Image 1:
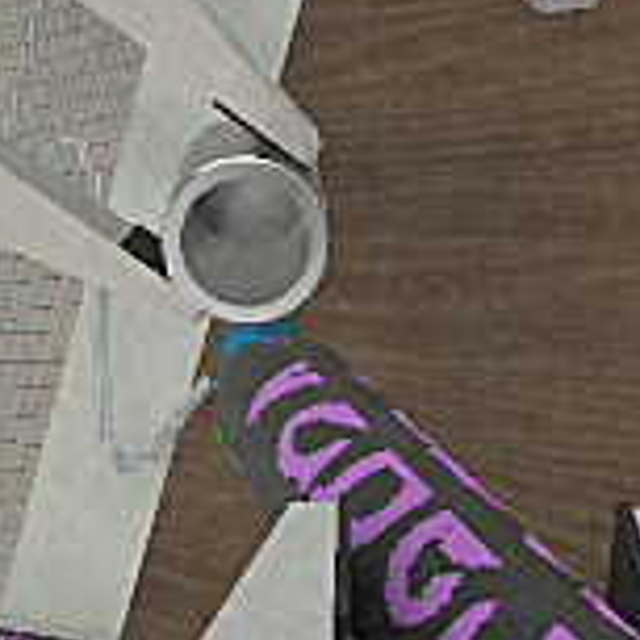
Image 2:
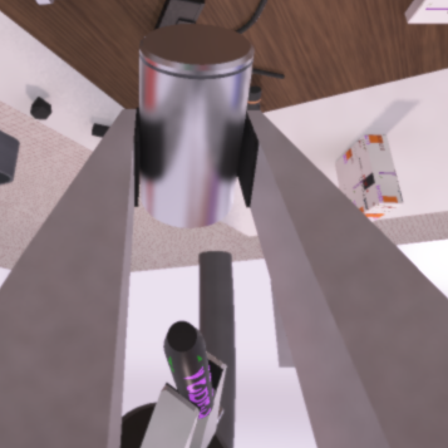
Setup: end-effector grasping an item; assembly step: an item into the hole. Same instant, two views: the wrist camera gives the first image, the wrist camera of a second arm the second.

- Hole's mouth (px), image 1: (245, 243)
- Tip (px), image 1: (265, 384)
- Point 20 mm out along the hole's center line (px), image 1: (243, 278)
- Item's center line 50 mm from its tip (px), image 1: (442, 590)
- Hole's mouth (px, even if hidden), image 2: (186, 195)
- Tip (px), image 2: (181, 335)
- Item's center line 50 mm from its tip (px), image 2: (193, 382)
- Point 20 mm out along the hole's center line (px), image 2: (183, 250)
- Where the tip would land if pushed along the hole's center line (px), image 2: (192, 189)
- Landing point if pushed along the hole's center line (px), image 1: (266, 243)

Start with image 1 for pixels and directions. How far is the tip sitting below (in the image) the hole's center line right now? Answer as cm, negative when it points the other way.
0.00
